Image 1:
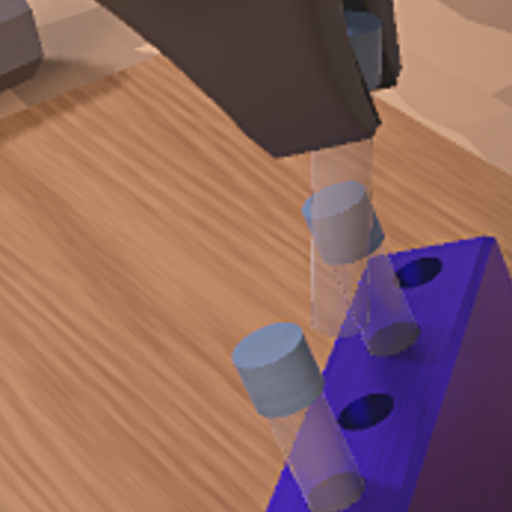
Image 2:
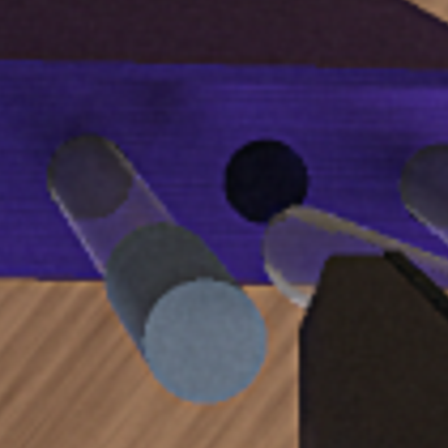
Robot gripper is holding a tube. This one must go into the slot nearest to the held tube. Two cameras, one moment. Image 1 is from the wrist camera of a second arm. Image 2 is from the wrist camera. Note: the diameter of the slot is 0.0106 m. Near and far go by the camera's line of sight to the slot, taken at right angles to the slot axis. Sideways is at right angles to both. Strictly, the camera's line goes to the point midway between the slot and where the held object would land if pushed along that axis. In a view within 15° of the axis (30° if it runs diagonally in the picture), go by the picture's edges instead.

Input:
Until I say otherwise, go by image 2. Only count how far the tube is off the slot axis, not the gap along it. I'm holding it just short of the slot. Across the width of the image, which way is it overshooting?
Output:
To the left.
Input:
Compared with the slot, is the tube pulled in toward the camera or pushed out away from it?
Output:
Pulled in
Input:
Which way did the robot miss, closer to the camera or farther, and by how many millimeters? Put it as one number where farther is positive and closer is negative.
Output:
-3 mm
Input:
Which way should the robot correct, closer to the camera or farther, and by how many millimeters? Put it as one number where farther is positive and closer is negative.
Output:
+3 mm
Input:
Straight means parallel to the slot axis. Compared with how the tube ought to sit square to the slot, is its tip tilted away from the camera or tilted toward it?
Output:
Away from the camera
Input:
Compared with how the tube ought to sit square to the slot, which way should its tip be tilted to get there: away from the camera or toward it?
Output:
Toward it
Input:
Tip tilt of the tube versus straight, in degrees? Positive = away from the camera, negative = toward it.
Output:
+20°
